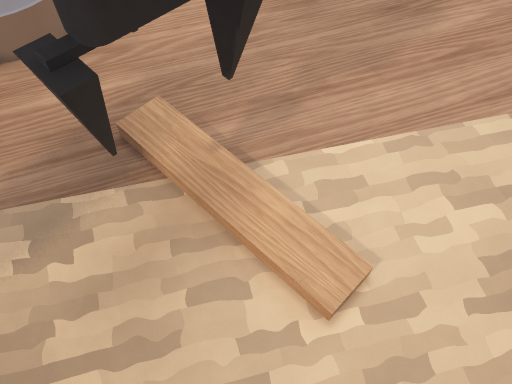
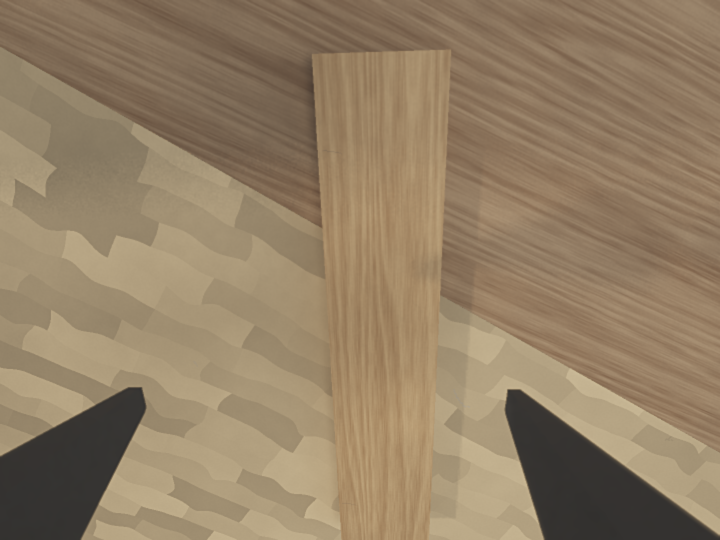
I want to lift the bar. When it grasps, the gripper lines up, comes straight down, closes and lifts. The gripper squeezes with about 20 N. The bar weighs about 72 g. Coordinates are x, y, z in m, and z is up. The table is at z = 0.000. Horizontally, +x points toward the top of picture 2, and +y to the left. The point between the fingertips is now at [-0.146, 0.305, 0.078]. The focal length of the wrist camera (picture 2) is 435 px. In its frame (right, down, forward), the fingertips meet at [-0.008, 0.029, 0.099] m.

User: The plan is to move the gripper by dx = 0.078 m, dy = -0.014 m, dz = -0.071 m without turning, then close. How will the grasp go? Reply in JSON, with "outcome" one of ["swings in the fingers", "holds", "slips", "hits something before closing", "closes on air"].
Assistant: {"outcome": "holds"}
